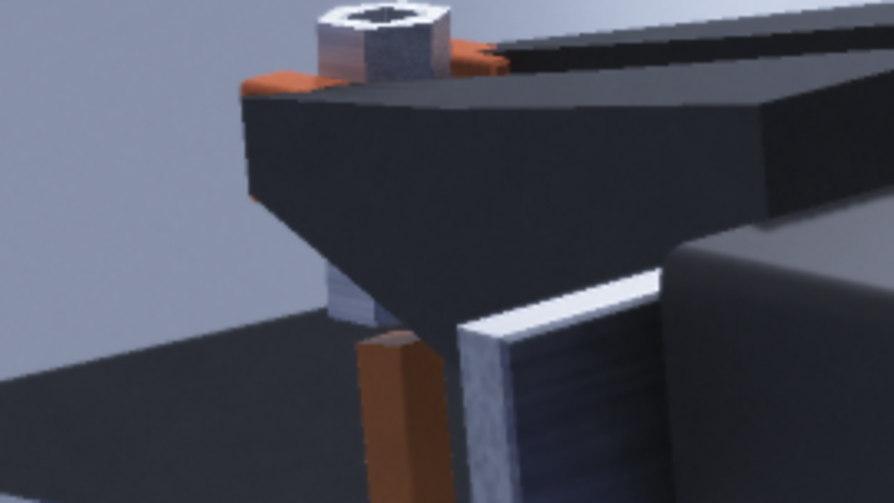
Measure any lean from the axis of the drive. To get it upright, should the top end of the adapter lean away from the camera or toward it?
away

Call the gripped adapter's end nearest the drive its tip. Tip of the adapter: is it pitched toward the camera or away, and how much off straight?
Away, 5°

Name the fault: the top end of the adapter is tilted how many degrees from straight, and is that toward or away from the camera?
5 degrees toward the camera

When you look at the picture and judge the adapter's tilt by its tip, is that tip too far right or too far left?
The tip is too far left.

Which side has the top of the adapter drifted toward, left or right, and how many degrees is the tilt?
Right, 3°

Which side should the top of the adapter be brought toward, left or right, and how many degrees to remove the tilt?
Left, 3°
